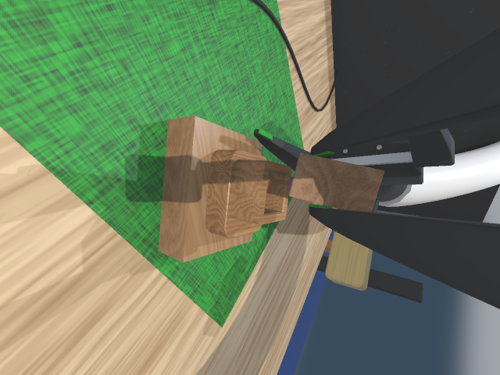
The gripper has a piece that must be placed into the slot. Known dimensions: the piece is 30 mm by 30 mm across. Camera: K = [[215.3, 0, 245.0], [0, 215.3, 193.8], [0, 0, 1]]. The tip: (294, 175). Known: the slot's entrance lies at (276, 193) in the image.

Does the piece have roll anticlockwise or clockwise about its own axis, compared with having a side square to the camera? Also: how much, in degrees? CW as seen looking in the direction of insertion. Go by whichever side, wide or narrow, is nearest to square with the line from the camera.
Clockwise, 1°
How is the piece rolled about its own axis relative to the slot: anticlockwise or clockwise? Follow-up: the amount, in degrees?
0°
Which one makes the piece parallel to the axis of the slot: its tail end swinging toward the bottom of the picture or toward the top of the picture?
Up
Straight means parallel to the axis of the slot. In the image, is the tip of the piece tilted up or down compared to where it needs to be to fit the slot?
up
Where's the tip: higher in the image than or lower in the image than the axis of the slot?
Higher
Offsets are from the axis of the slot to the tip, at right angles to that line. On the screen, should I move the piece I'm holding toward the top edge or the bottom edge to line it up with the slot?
bottom
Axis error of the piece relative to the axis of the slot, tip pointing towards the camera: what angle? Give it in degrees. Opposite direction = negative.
21
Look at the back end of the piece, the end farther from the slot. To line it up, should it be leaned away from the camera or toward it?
Toward it
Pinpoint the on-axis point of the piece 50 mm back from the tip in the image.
(366, 191)
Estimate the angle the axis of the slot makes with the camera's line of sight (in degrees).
63°
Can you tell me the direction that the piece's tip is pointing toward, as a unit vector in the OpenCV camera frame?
[-0.94, -0.25, 0.23]
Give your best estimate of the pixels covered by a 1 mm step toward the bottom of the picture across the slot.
1.3
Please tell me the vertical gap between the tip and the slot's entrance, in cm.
1.2 cm
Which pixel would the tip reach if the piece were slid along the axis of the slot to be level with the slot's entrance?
(279, 173)
